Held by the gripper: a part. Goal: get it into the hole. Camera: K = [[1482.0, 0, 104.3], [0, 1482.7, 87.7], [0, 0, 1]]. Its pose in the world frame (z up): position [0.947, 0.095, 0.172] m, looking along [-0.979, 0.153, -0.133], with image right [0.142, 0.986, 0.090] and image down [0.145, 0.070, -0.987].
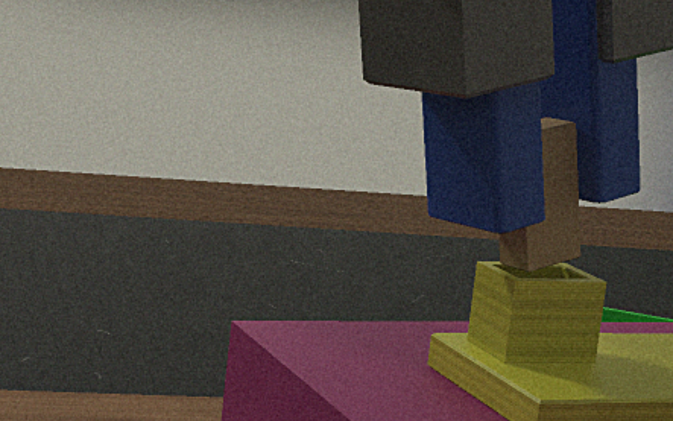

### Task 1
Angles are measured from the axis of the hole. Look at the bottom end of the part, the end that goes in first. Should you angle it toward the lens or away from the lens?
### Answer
toward
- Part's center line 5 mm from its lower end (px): [539, 238]
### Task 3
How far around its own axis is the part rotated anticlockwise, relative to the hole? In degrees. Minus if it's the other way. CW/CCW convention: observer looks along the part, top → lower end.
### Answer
12
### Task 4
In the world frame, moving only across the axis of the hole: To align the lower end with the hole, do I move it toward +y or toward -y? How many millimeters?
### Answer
1 mm -y
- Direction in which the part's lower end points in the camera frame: [0.09, 0.98, 0.18]
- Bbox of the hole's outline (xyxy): [493, 264, 588, 278]
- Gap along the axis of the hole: 2 mm
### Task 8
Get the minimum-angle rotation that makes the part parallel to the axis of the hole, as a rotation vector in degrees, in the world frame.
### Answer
[-11, -1, 0]
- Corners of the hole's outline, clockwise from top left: [493, 264], [561, 265], [588, 278], [519, 277]
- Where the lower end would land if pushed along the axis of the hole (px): [539, 269]
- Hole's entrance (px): [541, 271]
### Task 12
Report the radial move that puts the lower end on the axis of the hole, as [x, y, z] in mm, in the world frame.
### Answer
[2.0, -0.5, 0.0]
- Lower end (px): [540, 261]
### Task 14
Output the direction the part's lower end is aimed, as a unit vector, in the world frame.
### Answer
[-0.02, 0.19, -0.98]
